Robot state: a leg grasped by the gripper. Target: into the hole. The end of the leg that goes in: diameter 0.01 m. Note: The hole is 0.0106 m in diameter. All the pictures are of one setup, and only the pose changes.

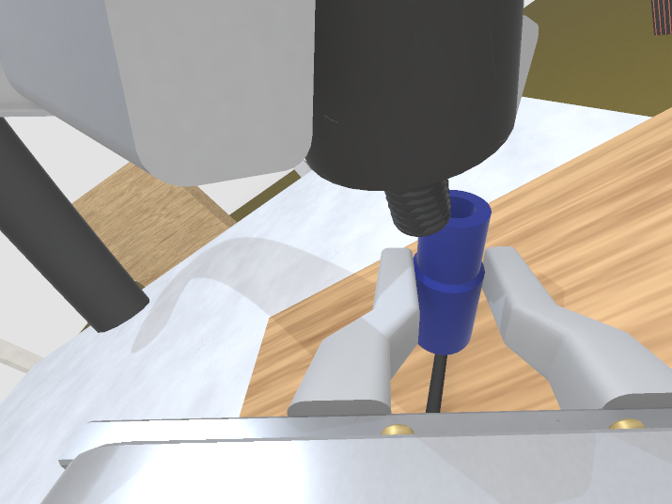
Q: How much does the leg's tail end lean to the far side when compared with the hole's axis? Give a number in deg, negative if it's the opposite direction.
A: -14
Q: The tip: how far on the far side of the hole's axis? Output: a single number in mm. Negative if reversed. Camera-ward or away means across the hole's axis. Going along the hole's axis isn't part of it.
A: -27.1
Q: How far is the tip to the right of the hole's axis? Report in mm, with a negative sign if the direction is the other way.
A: -6.5

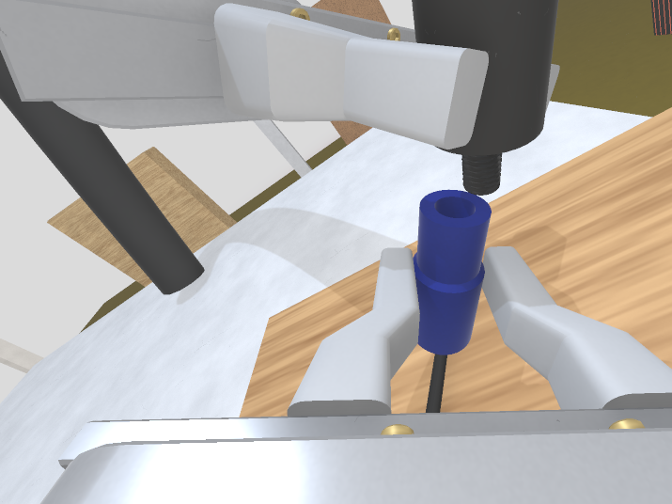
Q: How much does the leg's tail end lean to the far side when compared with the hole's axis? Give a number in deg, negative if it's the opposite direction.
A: -11
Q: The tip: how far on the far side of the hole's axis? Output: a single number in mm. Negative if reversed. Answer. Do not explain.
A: 8.1
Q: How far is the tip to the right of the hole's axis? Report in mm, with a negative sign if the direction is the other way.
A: 6.0

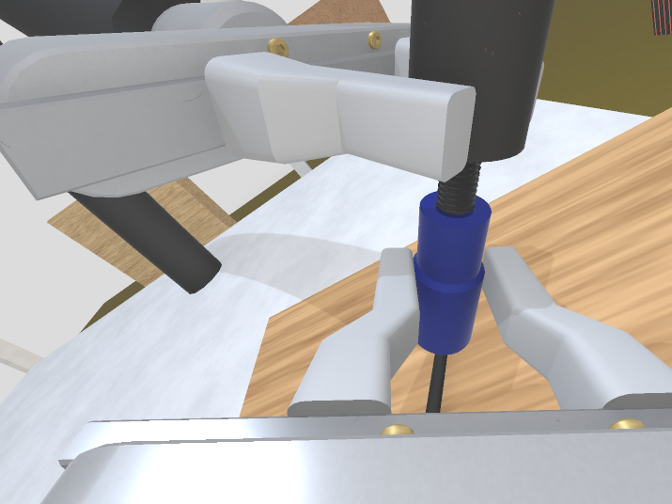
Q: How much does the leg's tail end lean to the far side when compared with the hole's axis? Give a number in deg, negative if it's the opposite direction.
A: 0
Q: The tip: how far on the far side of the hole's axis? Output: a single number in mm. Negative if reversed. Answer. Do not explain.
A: 0.0
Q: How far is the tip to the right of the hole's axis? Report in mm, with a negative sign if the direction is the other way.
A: 0.0

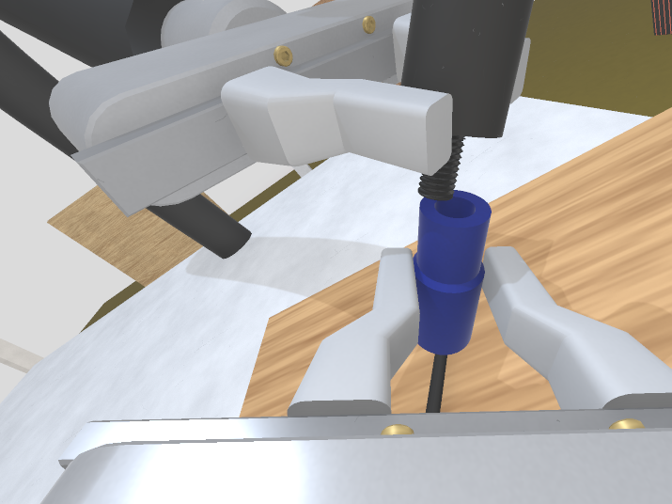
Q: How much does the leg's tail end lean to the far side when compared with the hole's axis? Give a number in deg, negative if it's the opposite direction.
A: 12
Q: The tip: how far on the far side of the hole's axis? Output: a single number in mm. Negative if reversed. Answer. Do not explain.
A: 3.4
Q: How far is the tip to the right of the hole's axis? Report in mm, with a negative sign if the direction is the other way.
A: -5.5

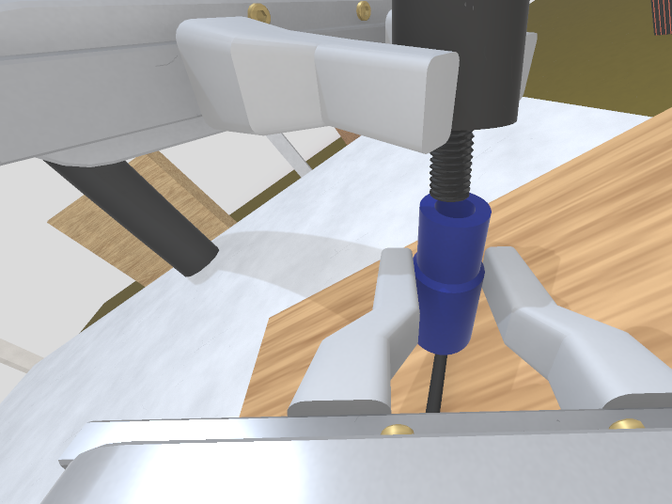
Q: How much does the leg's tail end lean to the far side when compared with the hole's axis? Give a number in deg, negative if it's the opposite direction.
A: 7
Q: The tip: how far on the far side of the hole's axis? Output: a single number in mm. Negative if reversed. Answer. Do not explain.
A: -3.2
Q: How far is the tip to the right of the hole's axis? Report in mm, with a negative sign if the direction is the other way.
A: -1.7

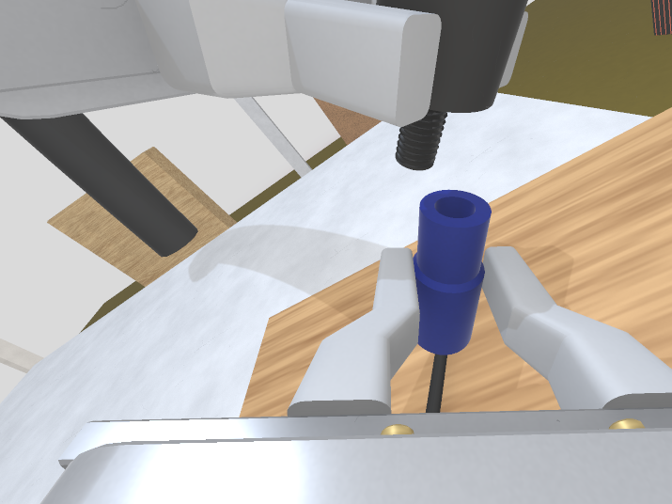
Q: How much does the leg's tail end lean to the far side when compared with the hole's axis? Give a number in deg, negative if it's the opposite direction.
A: -6
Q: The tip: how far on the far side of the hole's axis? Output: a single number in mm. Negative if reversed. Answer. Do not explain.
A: 0.2
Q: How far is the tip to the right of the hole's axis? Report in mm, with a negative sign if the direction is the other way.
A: -11.1

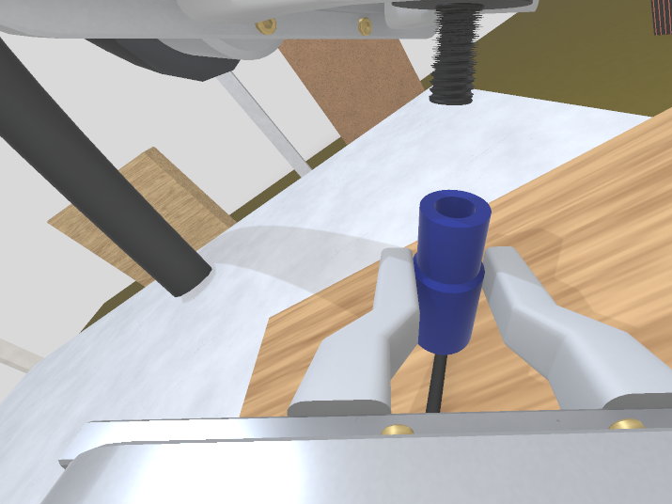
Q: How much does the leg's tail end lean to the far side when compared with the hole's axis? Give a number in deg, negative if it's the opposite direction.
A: 4
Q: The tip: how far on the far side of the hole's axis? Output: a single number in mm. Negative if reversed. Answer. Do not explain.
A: 2.1
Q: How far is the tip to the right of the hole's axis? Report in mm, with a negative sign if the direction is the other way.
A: -3.8

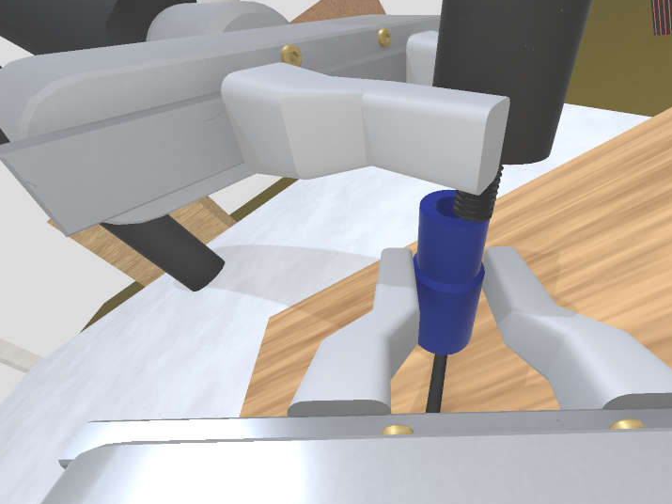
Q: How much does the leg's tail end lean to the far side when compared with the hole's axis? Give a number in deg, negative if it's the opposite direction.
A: 4
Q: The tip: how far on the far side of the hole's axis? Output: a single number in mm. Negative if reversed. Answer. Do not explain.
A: -2.5
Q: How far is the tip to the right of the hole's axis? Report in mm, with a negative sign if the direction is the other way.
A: 4.5
